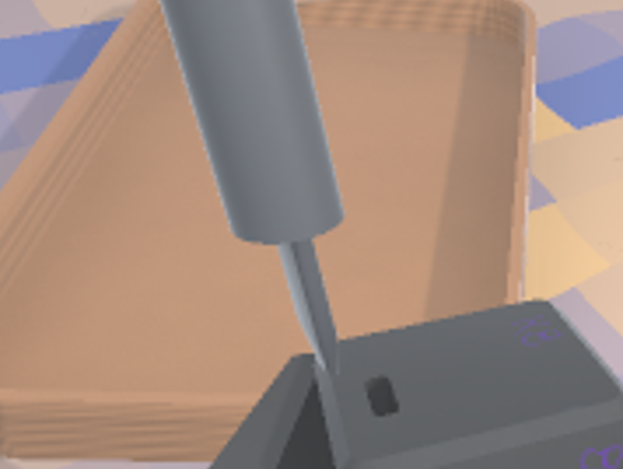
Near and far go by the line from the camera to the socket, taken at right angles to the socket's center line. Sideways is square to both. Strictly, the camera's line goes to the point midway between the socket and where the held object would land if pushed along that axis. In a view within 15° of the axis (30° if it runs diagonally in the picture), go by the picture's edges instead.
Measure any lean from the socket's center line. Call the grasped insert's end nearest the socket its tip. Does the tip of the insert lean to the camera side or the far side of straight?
It leans to the far side, by 4°.
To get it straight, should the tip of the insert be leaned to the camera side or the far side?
Lean it 4° to the camera side.
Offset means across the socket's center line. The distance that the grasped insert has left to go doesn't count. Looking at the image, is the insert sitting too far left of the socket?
Yes
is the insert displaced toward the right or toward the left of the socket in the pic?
toward the left
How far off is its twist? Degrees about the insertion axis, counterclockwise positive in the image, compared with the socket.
+11
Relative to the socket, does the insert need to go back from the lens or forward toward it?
Forward toward the lens, 2 mm.
